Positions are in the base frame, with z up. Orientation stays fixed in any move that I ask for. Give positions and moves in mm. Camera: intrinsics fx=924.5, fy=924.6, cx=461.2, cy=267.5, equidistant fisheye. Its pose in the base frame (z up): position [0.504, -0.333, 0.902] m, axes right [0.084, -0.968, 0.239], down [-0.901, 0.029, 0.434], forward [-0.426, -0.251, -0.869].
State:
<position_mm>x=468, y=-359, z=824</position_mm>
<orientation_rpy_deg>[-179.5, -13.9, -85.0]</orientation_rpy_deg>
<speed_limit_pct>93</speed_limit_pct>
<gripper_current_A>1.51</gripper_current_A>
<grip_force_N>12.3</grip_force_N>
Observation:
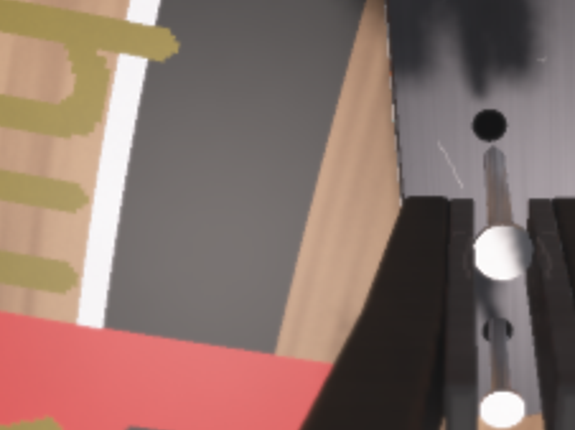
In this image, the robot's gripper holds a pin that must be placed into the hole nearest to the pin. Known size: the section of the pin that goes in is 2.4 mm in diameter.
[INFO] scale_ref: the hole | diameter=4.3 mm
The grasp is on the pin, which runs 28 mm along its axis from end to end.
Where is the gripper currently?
x=468, y=-359, z=824

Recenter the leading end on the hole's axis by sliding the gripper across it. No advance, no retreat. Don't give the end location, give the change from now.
x=0, y=0, z=0

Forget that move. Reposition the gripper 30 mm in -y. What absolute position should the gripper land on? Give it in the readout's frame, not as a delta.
x=468, y=-389, z=824
